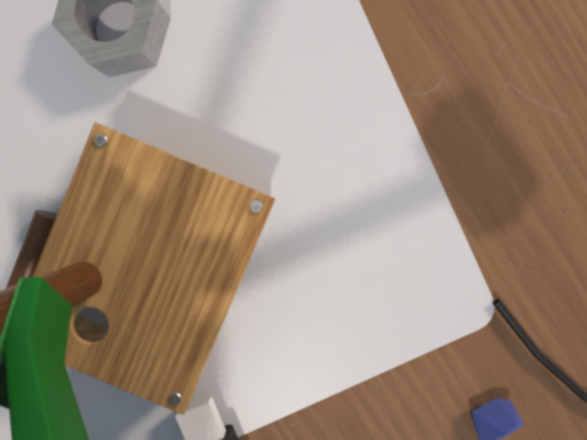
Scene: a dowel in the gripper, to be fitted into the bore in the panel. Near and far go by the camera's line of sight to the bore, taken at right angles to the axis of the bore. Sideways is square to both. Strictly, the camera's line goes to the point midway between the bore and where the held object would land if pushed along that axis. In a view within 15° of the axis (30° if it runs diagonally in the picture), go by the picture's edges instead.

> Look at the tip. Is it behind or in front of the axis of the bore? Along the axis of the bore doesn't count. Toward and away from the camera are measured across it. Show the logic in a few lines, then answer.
Tip at (83, 279), bore at (89, 325)
Gap along the axis ≈ 7.6 mm
Pushed straight in, it lands at (93, 276)
Its miss has a component of 25.2 px toward the viewer
Scale that way ≈ 2.57 px/mm
Offset = 25.2 / 2.57 = 9.8 mm
=> In front
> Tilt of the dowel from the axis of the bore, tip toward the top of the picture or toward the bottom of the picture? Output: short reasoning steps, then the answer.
Tip at (83, 279)
30 mm back along its center line: (39, 300)
If it were straight, that would be at (37, 297)
The difference has a component of 3.5 px toward the bottom of the picture
At about 3.32 px/mm, that's 3.5 / 3.32 = 1.1 mm
Its rear end leans asin(1.1 / 30) = 2° that way, so its tip points toward the top of the picture
=> Up
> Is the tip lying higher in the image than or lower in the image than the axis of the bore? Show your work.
Tip at (83, 279), bore at (89, 325)
Gap along the axis ≈ 7.6 mm
Pushed straight in, it lands at (93, 276)
Its miss has a component of 42.6 px toward the top of the picture
Scale that way ≈ 2.61 px/mm
Offset = 42.6 / 2.61 = 16.3 mm
=> Higher
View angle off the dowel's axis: 26°
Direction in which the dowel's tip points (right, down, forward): [-0.01, -0.07, 1.00]
